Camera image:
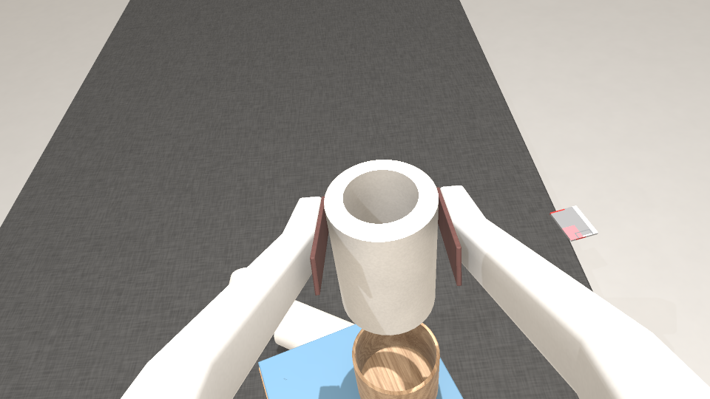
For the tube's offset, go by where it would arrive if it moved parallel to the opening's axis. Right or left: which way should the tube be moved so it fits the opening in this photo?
right
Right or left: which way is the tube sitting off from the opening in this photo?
left
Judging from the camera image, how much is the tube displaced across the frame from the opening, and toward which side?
1.2 mm toward the left
